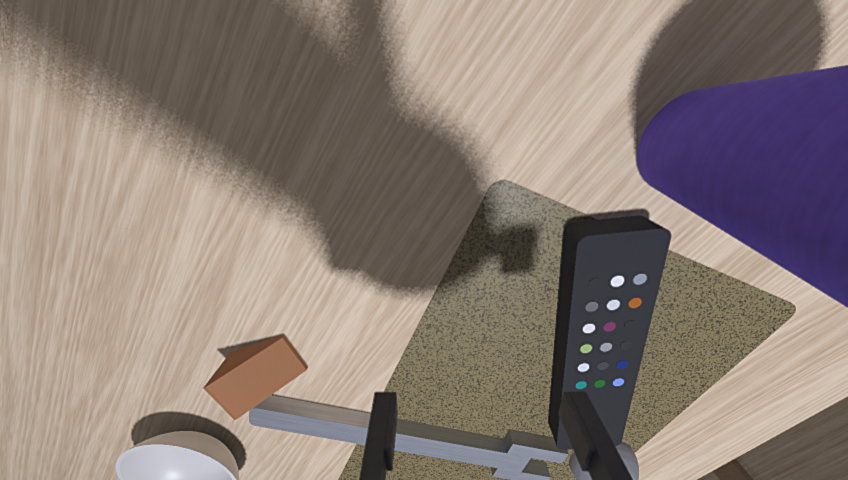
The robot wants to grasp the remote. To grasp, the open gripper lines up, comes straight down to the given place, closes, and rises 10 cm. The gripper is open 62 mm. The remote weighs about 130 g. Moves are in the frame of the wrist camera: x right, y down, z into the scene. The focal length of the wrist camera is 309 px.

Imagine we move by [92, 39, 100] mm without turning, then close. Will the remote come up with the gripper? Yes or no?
Yes

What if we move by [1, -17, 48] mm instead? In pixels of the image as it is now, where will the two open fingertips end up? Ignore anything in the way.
[407, 322] and [522, 322]

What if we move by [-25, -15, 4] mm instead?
[335, 357] and [492, 357]

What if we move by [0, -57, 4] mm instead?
[398, 251] and [555, 250]

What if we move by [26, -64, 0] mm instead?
[466, 235] and [629, 234]

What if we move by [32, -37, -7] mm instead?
[483, 310] and [657, 310]

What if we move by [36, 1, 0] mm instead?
[491, 405] and [655, 405]
